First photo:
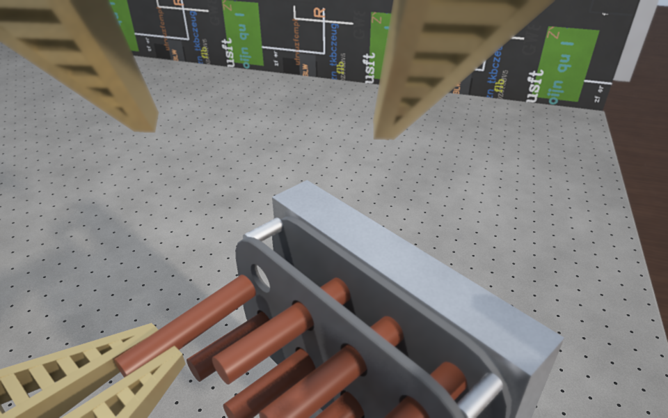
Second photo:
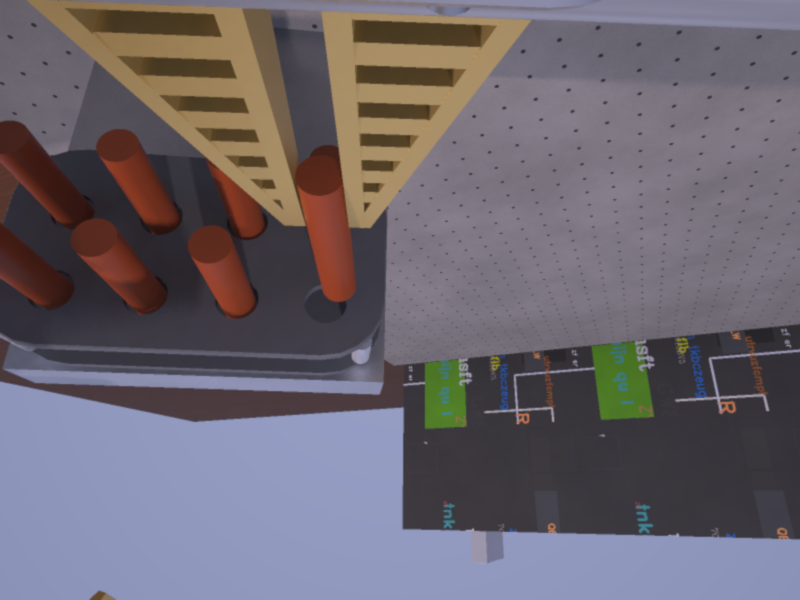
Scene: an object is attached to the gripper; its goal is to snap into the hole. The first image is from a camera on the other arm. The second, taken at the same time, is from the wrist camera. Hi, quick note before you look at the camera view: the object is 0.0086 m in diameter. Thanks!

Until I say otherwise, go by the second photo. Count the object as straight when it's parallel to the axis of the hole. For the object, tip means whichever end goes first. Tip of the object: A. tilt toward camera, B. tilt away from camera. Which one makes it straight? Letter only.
B

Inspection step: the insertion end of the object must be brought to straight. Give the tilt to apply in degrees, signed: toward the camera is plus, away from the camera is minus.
-2°

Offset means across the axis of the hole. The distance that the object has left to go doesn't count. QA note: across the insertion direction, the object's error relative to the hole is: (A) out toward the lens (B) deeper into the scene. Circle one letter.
B

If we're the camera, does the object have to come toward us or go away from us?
toward us

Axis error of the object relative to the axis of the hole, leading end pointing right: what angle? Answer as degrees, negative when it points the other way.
4

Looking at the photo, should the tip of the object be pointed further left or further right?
It should be pointed further left.

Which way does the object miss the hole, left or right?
right
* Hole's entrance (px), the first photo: x=260, y=278
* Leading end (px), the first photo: x=247, y=285
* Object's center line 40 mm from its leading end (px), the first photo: x=140, y=359
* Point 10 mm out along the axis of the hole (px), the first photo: x=234, y=293
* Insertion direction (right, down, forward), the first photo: [0.73, -0.40, 0.55]
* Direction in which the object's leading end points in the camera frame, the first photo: [0.68, -0.45, 0.57]
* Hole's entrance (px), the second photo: x=325, y=303
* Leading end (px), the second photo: x=339, y=286
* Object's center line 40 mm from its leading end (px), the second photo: x=323, y=193
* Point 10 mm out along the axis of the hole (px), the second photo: x=324, y=288
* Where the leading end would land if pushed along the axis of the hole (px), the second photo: x=339, y=291
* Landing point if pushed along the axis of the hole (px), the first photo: x=255, y=281
